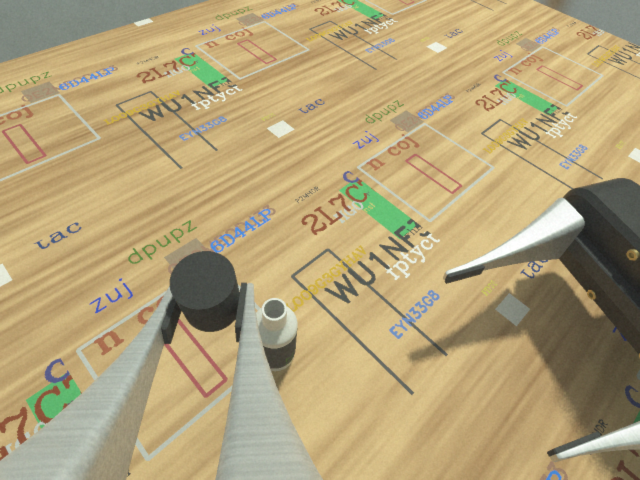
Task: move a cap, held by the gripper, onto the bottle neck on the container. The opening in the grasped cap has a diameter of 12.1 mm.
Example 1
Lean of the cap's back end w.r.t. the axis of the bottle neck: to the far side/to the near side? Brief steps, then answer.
Leading end at [213, 305]
10 mm back along its center line: [207, 291]
If it were straight, that would be at [208, 288]
The difference has a component of 2.8 px to the near side
At about 3.17 px/mm, that's 2.8 / 3.17 = 0.9 mm
Its back end leans asin(0.9 / 10) = 5° that way, so its leading end points to the far side
Final answer: Near side
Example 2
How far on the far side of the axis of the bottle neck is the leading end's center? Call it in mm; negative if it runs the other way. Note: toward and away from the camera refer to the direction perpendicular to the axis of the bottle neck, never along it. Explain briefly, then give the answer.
Leading end at [213, 305], bottle neck at [274, 309]
Gap along the axis ≈ 43.7 mm
Pushed straight on, it lands at [228, 358]
Its miss has a component of 40.9 px to the near side
Scale that way ≈ 2.35 px/mm
Offset = 40.9 / 2.35 = 17.4 mm
Final answer: -17.4
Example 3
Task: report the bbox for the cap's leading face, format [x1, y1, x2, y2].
[184, 279, 241, 332]
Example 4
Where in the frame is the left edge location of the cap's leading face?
[184, 309]
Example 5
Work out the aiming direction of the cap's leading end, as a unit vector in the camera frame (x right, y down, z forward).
[-0.07, 0.52, 0.85]
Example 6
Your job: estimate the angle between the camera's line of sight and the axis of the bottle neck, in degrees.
27
